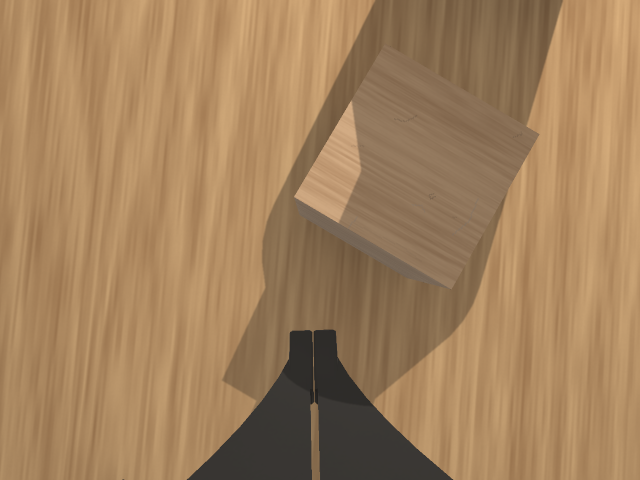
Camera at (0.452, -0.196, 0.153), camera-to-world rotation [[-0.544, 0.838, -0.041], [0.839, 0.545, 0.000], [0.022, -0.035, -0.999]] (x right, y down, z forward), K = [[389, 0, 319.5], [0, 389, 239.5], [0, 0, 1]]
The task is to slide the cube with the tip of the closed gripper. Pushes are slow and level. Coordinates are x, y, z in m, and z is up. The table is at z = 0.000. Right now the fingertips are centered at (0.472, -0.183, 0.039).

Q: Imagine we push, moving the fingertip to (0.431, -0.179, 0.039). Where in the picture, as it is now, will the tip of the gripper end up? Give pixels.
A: (399, 228)

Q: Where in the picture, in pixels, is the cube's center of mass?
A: (397, 181)

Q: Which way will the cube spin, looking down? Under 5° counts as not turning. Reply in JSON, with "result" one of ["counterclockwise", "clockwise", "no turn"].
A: {"result": "counterclockwise"}

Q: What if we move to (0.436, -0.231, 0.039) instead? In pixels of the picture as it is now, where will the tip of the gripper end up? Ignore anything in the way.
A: (241, 147)

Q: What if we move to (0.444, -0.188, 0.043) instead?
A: (348, 247)
